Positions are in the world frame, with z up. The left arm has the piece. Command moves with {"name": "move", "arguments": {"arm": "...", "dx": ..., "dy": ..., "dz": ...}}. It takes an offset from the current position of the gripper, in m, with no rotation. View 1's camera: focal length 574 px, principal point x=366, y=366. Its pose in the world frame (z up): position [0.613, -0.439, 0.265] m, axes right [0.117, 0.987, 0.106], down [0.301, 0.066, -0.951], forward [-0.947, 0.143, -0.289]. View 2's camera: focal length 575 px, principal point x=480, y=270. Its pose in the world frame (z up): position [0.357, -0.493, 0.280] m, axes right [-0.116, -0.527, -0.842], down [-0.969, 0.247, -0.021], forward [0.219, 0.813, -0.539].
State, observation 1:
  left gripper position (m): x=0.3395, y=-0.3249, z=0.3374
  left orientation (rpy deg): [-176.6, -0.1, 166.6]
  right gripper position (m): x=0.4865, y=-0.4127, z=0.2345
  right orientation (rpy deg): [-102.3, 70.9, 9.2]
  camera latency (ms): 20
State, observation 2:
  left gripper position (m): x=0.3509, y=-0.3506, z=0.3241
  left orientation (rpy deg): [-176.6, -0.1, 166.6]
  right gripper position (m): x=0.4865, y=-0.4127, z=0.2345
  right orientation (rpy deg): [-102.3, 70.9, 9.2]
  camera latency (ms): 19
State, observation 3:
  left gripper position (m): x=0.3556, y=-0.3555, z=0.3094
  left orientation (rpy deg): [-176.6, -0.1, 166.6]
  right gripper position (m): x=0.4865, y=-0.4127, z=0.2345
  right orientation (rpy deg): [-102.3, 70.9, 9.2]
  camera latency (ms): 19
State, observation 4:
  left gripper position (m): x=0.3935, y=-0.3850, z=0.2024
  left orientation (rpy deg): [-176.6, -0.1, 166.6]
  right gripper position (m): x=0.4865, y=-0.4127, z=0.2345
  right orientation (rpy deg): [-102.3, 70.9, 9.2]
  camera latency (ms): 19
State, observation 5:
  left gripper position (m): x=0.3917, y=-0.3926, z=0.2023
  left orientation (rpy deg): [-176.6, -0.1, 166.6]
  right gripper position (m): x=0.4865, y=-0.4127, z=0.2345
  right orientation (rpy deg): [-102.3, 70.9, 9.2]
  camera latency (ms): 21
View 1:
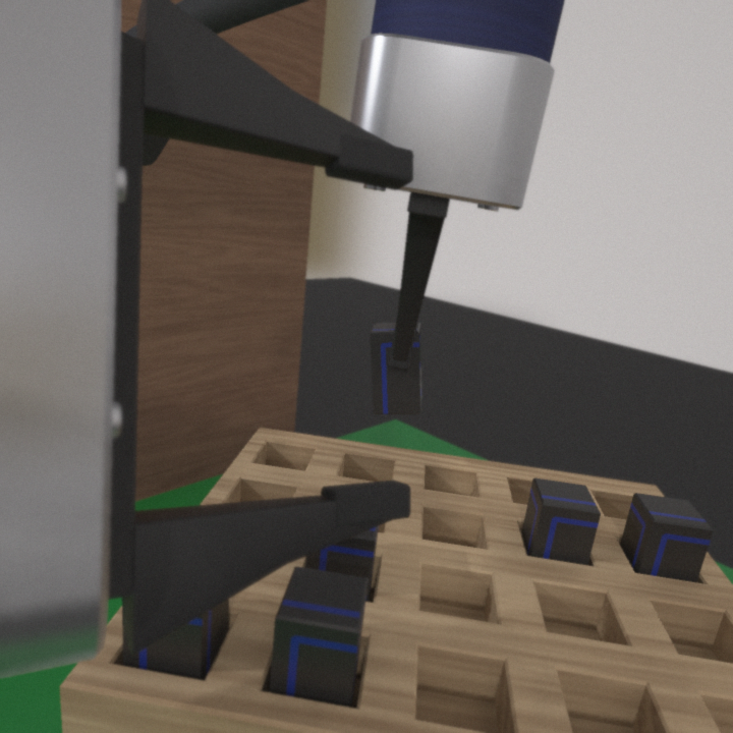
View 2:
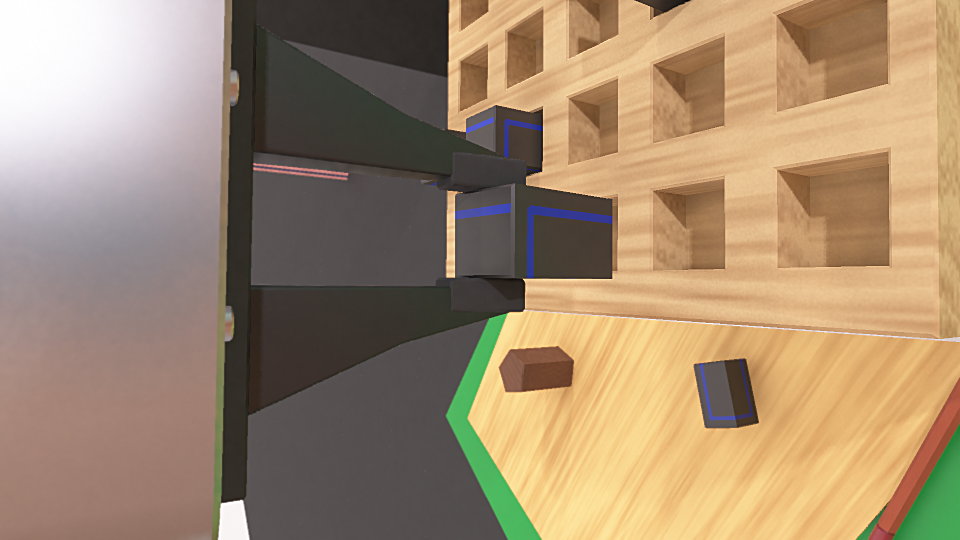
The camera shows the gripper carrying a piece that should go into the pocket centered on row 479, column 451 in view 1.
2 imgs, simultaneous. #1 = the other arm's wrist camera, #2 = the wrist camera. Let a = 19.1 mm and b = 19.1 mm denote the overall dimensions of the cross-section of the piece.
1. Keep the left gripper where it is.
{"name": "move", "arguments": {"arm": "left", "dx": 0.0000, "dy": 0.0000, "dz": 0.0000}}

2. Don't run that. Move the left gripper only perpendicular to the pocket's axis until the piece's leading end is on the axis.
{"name": "move", "arguments": {"arm": "left", "dx": 0.0104, "dy": 0.0244, "dz": 0.0000}}

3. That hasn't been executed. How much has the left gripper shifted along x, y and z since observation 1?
x=0.0522, y=-0.0677, z=-0.1351
